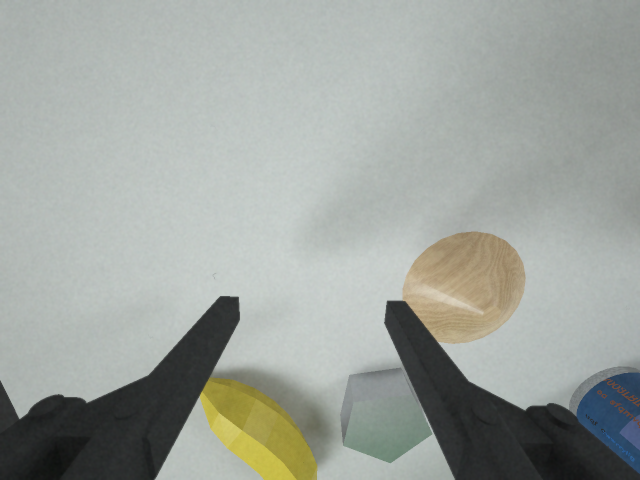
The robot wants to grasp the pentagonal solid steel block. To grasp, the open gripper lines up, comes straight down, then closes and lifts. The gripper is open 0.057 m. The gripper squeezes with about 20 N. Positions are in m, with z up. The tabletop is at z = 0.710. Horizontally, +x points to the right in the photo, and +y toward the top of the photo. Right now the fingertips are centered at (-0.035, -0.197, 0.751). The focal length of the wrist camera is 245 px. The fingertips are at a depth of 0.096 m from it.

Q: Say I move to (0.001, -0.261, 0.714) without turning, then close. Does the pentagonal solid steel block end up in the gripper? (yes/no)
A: no

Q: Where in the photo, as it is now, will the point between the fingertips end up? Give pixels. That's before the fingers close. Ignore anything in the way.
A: (374, 371)

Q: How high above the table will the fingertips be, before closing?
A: 0.004 m
